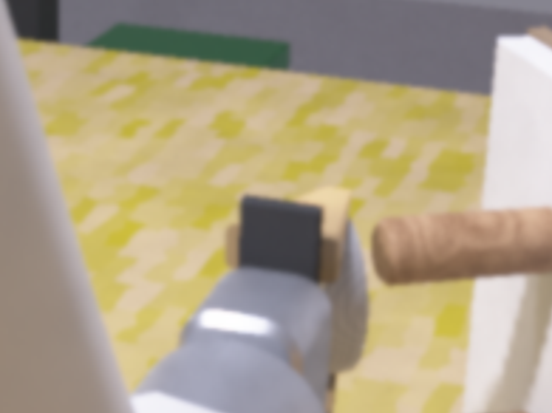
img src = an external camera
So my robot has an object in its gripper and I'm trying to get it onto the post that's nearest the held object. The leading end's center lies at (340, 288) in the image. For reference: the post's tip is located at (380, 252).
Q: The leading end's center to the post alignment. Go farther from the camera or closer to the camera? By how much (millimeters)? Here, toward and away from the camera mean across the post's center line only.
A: Hard to tell from this view: somewhere between 12.0 mm closer and 0.0 mm. A closer look or another angle would help.
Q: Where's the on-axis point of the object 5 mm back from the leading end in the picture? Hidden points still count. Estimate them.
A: (325, 289)
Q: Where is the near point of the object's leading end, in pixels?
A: (368, 287)
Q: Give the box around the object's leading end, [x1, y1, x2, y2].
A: [313, 204, 369, 371]
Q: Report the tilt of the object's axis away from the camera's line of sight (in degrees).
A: 71.2 degrees
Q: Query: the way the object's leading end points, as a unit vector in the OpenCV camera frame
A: [0.95, -0.07, 0.29]
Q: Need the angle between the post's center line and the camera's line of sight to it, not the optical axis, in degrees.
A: 69.8 degrees
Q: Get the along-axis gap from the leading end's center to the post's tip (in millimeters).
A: 14.0 mm
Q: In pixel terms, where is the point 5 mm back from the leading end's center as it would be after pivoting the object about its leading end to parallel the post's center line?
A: (325, 289)
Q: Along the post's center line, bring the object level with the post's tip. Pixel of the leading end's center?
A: (380, 285)
